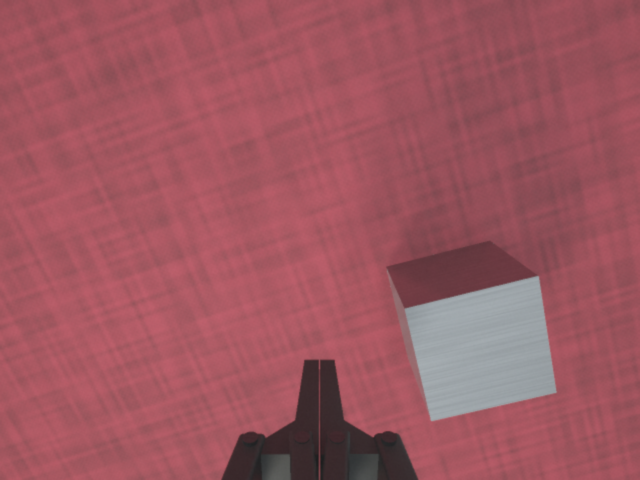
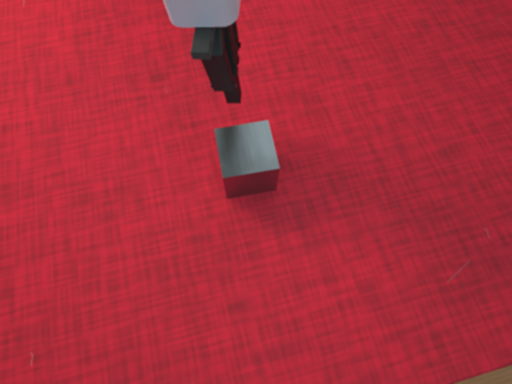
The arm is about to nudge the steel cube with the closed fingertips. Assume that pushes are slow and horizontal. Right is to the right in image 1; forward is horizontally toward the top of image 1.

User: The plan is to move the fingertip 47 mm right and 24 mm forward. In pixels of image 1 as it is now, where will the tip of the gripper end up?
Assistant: [446, 316]

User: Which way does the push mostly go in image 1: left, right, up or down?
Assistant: right

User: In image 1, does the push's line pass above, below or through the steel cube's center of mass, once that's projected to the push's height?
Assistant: Above it

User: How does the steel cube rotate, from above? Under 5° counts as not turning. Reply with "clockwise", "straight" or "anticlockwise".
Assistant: clockwise

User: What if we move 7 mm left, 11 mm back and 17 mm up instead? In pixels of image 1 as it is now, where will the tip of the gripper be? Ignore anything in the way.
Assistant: [299, 425]

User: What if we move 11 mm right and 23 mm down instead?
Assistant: [345, 344]

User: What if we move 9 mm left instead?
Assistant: [296, 373]

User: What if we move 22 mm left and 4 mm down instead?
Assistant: [264, 367]

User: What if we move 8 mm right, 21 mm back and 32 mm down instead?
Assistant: [335, 377]
